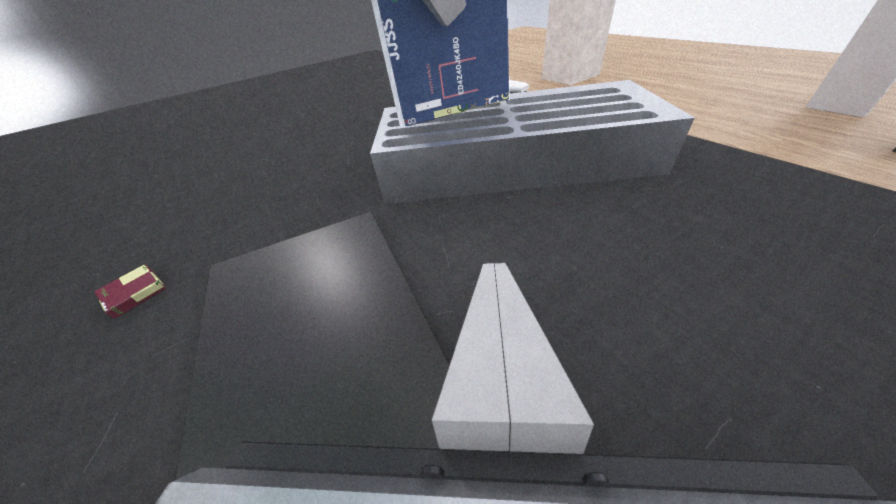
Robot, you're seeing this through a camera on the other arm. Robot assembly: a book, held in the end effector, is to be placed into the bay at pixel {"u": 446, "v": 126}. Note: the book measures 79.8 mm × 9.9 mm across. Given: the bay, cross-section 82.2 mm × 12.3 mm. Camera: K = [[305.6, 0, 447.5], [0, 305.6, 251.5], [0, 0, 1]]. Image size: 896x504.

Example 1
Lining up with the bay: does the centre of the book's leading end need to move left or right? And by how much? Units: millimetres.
left, 7.9 mm
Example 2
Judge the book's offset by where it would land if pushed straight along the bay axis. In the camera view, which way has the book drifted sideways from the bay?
To the right
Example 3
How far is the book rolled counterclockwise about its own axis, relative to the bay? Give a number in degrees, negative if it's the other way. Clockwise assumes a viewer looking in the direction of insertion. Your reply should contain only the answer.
21
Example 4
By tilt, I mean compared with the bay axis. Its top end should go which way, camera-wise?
Toward the camera.
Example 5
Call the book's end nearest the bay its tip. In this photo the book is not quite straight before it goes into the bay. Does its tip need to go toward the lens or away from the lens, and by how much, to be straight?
Away from the lens, 6°
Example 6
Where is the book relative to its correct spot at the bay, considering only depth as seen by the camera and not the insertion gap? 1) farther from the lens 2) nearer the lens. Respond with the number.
1
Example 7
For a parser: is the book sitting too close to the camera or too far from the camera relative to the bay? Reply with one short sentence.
It is too far from the camera.
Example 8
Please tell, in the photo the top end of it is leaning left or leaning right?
left
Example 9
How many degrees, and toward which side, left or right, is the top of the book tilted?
3 degrees, left
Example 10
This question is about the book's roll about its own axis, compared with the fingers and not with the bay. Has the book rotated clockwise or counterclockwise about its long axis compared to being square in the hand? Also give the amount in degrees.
clockwise, 10°
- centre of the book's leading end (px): x=456, y=111
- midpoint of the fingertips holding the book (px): x=447, y=18
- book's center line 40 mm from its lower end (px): x=448, y=41
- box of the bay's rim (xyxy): [385, 117, 509, 136]
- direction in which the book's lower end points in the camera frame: [0.14, 0.78, 0.61]
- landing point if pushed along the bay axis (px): x=457, y=117
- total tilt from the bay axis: 6°
